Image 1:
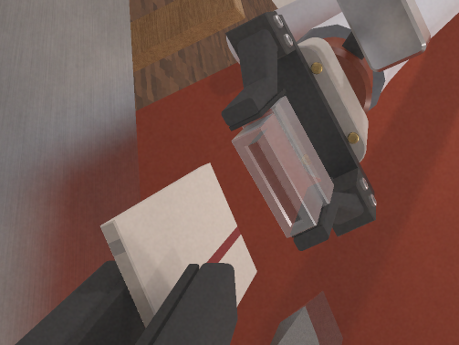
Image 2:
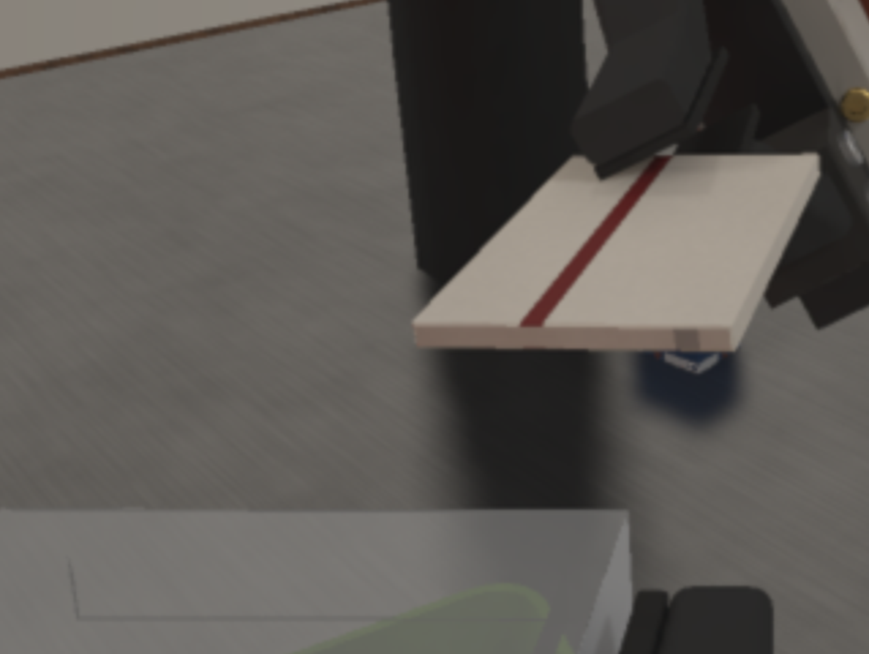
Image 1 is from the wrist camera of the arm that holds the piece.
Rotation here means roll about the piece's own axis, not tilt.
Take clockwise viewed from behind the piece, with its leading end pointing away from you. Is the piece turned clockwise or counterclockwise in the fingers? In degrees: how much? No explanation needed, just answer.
counterclockwise, 23°
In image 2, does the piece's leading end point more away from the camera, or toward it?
toward
